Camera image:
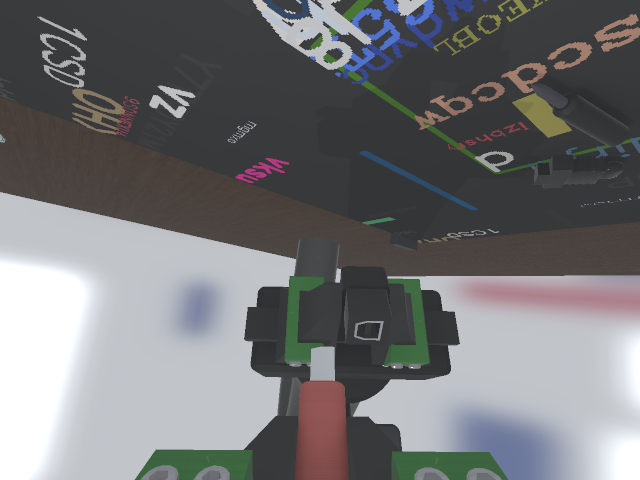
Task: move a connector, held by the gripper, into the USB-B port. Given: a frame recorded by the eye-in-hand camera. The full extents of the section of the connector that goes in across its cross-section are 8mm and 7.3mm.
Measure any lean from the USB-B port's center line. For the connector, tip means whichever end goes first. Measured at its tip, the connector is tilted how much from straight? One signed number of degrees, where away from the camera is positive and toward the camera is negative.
-5.1°
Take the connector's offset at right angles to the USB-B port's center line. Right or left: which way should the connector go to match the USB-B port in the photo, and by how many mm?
Right, 15.9 mm
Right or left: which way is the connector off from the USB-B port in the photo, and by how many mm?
Left, 15.9 mm
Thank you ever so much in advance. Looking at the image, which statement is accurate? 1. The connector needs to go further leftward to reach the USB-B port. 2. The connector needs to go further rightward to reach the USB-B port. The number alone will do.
2
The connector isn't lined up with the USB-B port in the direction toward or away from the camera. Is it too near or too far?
Too near
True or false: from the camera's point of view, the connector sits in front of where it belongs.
True
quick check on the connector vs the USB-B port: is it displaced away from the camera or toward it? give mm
toward the camera, 2.9 mm
